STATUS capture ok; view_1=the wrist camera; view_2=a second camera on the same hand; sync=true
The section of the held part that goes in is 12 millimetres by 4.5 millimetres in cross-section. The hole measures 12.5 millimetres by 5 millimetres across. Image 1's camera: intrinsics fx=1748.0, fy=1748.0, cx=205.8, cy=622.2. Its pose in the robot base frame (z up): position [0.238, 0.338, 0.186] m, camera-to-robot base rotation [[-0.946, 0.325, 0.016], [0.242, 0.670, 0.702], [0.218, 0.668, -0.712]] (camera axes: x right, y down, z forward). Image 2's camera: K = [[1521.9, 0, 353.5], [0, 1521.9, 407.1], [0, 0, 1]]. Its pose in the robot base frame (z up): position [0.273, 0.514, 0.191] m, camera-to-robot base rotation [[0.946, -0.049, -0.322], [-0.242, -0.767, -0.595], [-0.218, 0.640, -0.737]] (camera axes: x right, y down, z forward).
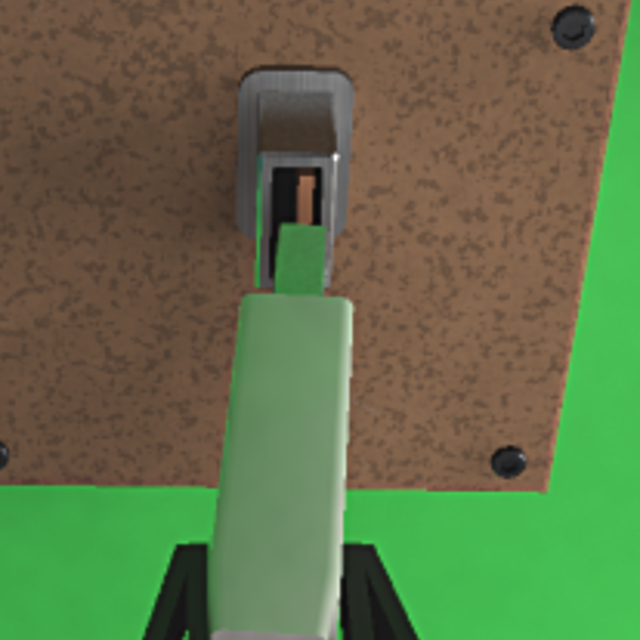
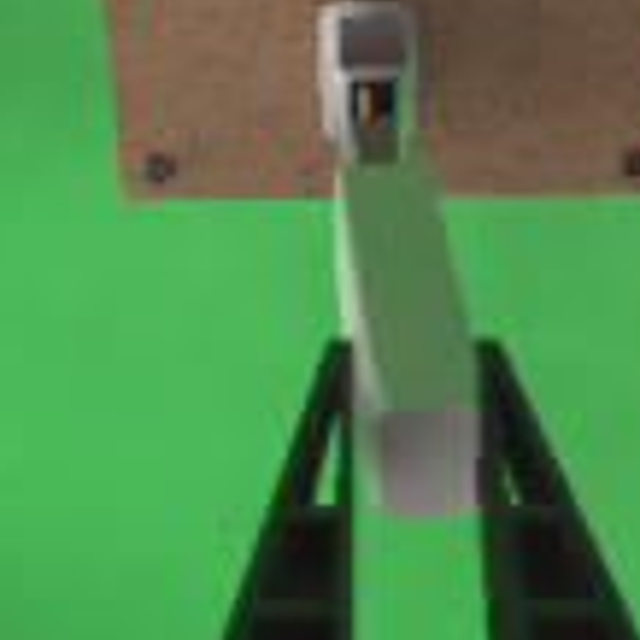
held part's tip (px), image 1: (301, 277)
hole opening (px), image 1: (295, 224)
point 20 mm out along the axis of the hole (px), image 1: (298, 341)
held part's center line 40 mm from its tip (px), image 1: (276, 576)
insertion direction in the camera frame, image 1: [0.02, -0.68, 0.73]
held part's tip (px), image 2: (370, 164)
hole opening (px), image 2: (371, 128)
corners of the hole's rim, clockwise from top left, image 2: (350, 80), (394, 79), (392, 174), (350, 174)
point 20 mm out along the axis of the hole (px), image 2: (377, 226)
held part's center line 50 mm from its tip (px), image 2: (425, 449)
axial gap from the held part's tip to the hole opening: 9 mm
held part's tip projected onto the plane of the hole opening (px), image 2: (368, 124)
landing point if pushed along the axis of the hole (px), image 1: (299, 229)
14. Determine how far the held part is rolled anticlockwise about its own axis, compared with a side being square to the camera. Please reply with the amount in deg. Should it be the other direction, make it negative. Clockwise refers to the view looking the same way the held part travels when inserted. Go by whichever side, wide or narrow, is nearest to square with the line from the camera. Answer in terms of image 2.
-10
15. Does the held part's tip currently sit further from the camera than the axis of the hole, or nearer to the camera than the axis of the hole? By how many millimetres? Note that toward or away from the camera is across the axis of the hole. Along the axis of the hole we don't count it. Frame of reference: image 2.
nearer, 1 mm
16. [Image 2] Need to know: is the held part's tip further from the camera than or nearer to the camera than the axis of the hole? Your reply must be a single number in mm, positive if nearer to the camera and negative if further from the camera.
1
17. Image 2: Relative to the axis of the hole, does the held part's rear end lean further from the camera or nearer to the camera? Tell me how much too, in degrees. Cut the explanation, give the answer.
nearer, 3 degrees
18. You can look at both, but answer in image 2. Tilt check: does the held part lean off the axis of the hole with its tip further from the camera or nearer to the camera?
further
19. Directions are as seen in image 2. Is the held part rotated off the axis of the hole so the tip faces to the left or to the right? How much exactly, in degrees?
left, 4 degrees
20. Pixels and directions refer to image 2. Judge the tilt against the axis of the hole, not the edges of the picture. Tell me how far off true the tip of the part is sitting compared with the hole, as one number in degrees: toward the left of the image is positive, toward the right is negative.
4°
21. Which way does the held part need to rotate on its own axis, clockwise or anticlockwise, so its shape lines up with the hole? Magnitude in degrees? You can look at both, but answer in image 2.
0 degrees
